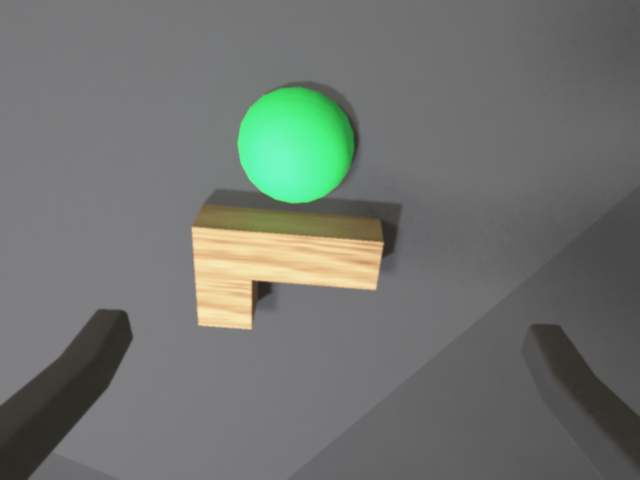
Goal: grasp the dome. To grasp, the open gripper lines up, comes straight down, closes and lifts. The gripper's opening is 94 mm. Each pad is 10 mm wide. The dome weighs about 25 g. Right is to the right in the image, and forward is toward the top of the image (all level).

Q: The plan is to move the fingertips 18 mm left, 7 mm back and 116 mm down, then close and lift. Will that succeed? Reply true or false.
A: false

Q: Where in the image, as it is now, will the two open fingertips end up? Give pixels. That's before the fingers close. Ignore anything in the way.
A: (185, 159) and (398, 166)

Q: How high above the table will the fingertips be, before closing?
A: 22 mm
